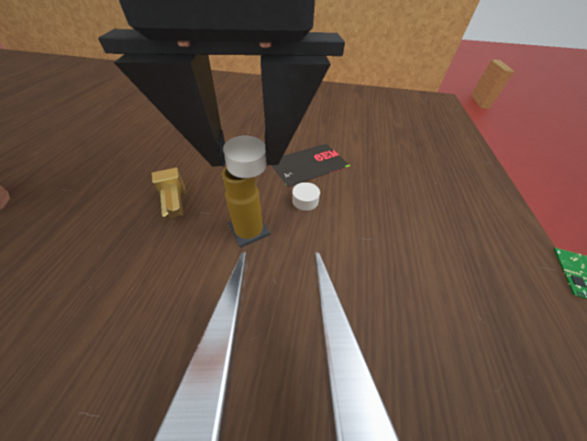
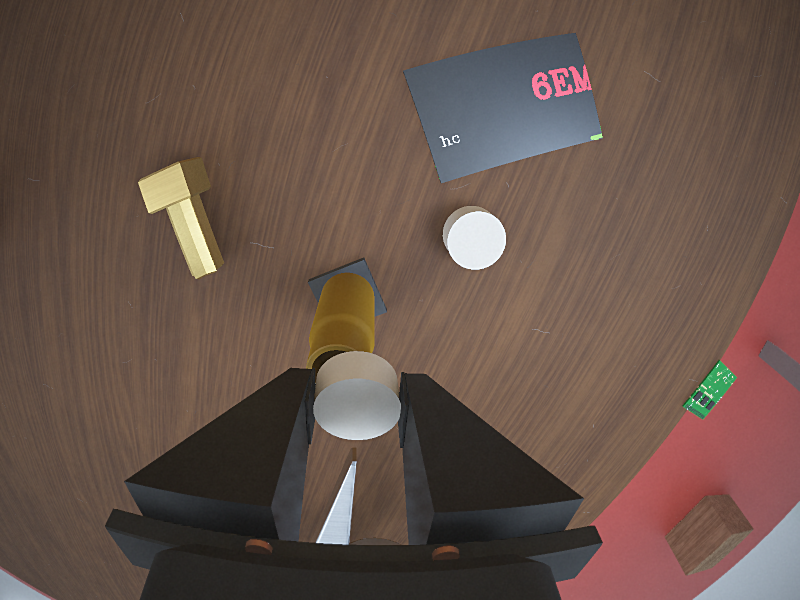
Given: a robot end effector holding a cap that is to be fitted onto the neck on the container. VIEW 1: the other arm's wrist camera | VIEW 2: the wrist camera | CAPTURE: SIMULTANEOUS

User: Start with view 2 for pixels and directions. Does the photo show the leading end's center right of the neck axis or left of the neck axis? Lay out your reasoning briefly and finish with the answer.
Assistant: Leading end at (356, 383), neck at (337, 372)
Gap along the axis ≈ 5.9 mm
Pushed straight on, it lands at (357, 372)
Its miss has a component of 19.4 px right
Scale that way ≈ 2.9 px/mm
Offset = 19.4 / 2.9 = 6.7 mm
So: right
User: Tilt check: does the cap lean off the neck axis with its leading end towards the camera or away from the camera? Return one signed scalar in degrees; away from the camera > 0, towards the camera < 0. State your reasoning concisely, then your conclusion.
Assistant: Leading end at (356, 383)
10 mm back along its center line: (357, 404)
If it were straight, that would be at (355, 402)
The difference has a component of 2.0 px away from the camera
At about 2.45 px/mm, that's 2.0 / 2.45 = 0.8 mm
Its tail end leans asin(0.8 / 10) = 5° that way, so its leading end points towards the camera
So: -5
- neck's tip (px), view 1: (238, 171)
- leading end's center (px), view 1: (246, 164)
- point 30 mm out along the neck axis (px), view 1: (230, 132)
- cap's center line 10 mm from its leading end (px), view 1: (245, 152)
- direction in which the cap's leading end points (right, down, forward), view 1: [-0.08, 0.58, 0.81]
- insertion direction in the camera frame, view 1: [-0.03, 0.65, 0.76]
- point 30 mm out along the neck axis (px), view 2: (330, 432)
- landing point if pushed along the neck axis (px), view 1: (247, 171)
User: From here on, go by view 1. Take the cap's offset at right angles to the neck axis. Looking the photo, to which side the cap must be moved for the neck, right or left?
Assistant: Left
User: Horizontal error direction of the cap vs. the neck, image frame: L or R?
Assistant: R
